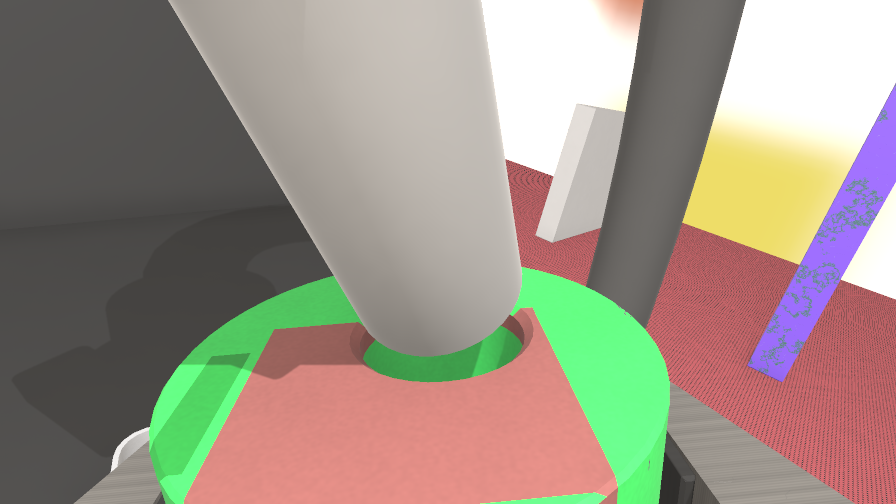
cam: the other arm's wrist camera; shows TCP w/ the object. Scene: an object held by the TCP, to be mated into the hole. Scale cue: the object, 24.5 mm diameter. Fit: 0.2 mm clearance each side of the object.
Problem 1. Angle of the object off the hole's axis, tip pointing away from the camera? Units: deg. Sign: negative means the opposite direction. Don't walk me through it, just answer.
28

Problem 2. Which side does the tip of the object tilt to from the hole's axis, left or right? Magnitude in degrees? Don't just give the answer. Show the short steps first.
Tip at [437, 281]
30 mm back along its center line: [373, 103]
If it were straight, that would be at [420, 61]
The difference has a component of 44.7 px left
At about 8.85 px/mm, that's 44.7 / 8.85 = 5.1 mm
Its rear end leans asin(5.1 / 30) = 10° that way, so its tip points right
Final answer: 10° right

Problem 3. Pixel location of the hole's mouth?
[441, 328]

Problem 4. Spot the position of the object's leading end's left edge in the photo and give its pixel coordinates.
[356, 296]

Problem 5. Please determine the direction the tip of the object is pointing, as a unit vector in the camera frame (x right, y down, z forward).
[0.20, 0.64, 0.74]

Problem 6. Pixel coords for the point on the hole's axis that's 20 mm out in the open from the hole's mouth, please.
[431, 199]

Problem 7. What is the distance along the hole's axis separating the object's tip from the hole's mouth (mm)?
7.8

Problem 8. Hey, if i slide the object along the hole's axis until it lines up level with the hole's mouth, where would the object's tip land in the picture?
[441, 328]

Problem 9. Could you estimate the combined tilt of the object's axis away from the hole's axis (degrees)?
29
